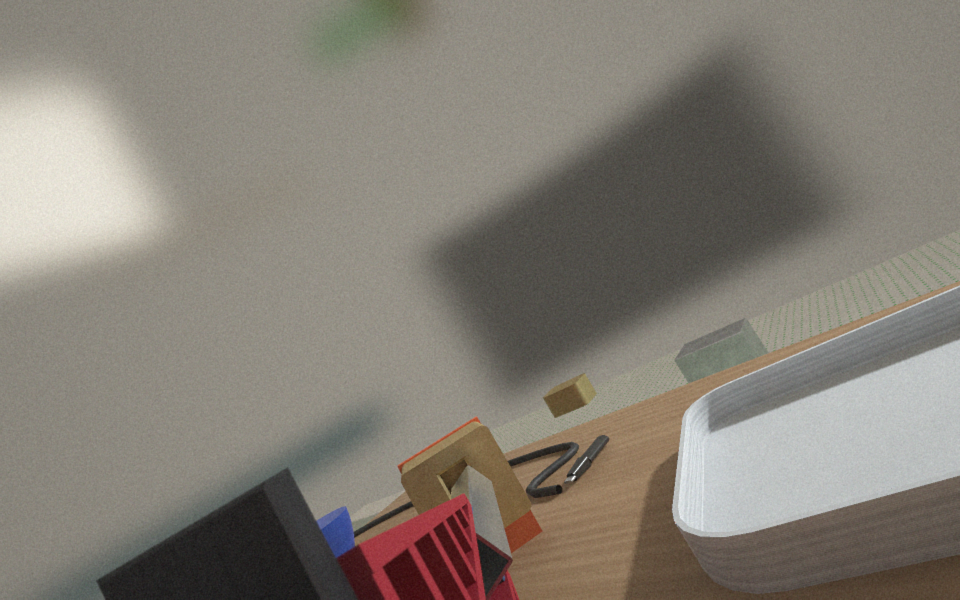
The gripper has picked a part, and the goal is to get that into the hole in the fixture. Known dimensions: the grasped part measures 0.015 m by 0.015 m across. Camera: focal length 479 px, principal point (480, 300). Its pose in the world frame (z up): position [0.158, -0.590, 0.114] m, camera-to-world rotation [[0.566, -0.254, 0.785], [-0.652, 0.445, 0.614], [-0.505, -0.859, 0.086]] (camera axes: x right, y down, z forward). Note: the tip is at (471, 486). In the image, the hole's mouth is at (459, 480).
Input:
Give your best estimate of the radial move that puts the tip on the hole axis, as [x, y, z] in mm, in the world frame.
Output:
[-2.9, 2.4, 1.3]
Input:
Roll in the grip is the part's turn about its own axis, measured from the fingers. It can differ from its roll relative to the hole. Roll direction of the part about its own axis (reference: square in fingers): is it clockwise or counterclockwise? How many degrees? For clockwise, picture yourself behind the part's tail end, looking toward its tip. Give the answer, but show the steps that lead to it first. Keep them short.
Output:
Across its tip, its midline runs from (459, 477) to (484, 495)
Square in the fingers, that would run from (464, 472) to (479, 499)
So it's rolled about 25° counterclockwise
Answer: 25° counterclockwise
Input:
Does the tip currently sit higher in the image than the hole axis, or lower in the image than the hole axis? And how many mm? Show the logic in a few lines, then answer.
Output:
Tip at (471, 486), hole at (459, 480)
Gap along the axis ≈ 20.8 mm
Pushed straight in, it lands at (466, 478)
Its miss has a component of 1.5 px up in the image
Scale that way ≈ 1.97 px/mm
Offset = 1.5 / 1.97 = 0.8 mm
Answer: 0.8 mm higher
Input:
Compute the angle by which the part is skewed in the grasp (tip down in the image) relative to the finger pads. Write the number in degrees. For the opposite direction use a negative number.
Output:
0
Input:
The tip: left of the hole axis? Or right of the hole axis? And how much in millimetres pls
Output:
3.9 mm right
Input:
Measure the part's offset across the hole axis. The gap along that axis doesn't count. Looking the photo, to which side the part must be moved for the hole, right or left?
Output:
Left
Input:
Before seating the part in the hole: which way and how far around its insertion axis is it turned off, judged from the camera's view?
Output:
counterclockwise 25°
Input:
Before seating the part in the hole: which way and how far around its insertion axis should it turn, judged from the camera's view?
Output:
clockwise 25°
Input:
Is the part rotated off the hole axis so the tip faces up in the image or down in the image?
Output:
up
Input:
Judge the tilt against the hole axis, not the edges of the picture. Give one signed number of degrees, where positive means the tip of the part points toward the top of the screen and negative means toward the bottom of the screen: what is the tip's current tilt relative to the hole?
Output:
4
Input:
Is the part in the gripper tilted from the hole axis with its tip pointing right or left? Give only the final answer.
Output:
right
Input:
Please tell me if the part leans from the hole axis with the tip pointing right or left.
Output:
right
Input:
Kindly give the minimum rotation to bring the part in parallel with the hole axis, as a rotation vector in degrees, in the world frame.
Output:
[0, 0, 7]
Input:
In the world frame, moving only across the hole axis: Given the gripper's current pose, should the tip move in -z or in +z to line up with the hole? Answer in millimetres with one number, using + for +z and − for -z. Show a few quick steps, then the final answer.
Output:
Move right ≈ -3.9 mm, along [0.66, -0.55, -0.51]
Move down in the image ≈ 0.7 mm, along [-0.39, 0.32, -0.86]
z: -3.9 × -0.51 + 0.7 × -0.86 = 1.4 mm
Answer: 1.4
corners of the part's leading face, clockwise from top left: (467, 464), (492, 482), (475, 508), (450, 490)
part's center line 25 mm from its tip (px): (473, 501)
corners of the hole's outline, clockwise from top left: (439, 475), (464, 459), (478, 485), (454, 501)
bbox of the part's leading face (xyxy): [450, 464, 492, 508]
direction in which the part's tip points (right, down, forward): [-0.05, 0.12, 0.99]
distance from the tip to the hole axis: 4.0 mm
